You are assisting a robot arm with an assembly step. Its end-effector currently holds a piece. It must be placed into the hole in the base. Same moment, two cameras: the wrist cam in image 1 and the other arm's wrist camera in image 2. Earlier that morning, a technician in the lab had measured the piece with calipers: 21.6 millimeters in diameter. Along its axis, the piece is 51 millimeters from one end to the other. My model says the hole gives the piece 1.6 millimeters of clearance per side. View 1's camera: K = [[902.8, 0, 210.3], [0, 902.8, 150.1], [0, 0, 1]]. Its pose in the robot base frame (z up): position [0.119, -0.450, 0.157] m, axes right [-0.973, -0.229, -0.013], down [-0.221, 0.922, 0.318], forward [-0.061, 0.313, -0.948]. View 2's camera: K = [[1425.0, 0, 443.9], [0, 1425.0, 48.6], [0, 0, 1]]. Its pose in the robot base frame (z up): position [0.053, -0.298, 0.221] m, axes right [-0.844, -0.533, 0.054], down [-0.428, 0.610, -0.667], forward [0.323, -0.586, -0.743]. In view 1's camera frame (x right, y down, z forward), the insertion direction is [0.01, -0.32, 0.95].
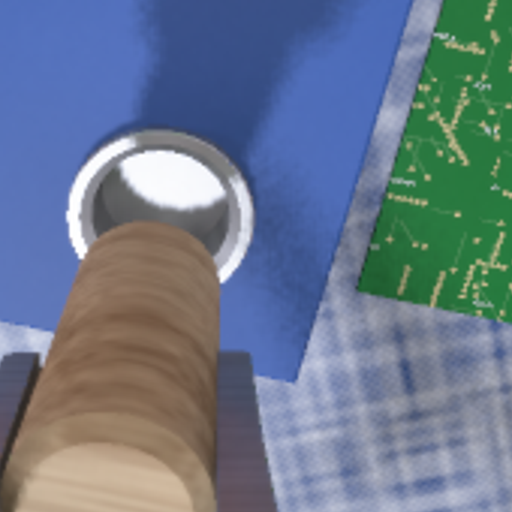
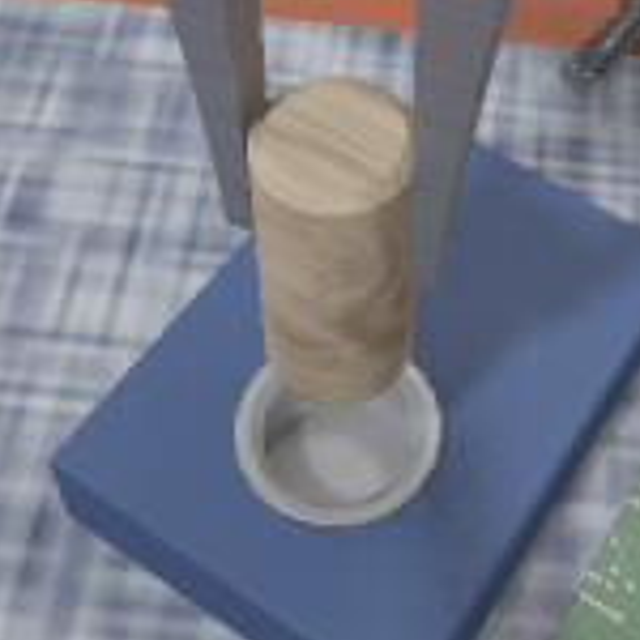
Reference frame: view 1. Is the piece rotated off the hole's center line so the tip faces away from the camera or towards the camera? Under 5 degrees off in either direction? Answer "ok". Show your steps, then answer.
If it were straight, the piece would be seen about 27° from end-on
It's seen about 27° from end-on
Its rear end leans 27 - 27 = 0°
Final answer: ok
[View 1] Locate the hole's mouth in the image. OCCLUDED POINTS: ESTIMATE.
(160, 221)
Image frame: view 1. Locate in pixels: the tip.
(149, 281)
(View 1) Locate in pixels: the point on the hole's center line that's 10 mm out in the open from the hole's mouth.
(156, 244)
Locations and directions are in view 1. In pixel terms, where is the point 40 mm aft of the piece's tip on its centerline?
(118, 447)
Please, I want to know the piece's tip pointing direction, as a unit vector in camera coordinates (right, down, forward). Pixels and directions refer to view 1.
[0.02, -0.32, 0.95]
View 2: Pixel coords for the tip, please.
(339, 347)
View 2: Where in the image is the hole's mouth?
(338, 424)
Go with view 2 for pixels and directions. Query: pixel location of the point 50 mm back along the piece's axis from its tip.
(335, 138)
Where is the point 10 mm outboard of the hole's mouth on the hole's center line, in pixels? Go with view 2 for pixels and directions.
(338, 394)
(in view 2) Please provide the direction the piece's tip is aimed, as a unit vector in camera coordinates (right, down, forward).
[-0.04, 0.67, 0.74]
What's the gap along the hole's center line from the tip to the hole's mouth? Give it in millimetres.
23.8 mm
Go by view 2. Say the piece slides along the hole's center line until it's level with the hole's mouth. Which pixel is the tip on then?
(339, 423)
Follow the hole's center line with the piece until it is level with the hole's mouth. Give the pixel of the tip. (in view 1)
(160, 219)
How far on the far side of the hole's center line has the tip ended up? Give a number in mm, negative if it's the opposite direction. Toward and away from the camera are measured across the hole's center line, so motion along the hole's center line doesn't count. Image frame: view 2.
+0.2
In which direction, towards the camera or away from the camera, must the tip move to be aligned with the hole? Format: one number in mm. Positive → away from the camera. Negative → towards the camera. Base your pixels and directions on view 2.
-0.2
